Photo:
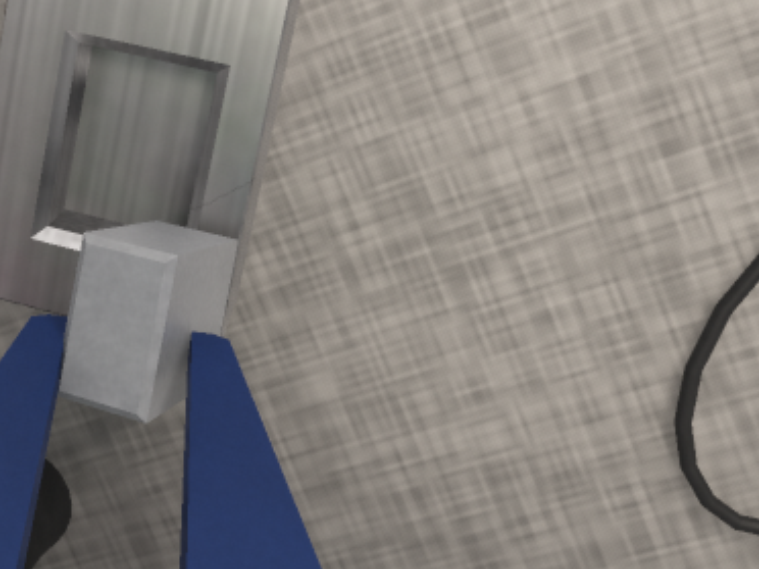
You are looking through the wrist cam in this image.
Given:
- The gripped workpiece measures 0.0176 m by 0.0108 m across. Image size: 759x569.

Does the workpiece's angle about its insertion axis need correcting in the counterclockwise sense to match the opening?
No.
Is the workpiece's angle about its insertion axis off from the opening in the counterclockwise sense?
Yes.
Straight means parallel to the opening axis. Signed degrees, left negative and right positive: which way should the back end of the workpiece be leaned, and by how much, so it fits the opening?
+9°
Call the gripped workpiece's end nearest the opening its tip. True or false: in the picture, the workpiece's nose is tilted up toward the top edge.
False
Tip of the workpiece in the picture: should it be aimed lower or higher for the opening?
higher
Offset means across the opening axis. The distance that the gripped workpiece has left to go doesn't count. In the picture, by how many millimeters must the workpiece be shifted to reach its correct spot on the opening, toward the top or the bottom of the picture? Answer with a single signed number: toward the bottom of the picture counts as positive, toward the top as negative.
-17.4 mm
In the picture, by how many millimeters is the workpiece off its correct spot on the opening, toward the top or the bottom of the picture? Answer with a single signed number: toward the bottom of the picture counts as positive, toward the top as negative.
+17.4 mm
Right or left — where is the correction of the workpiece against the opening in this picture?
Left
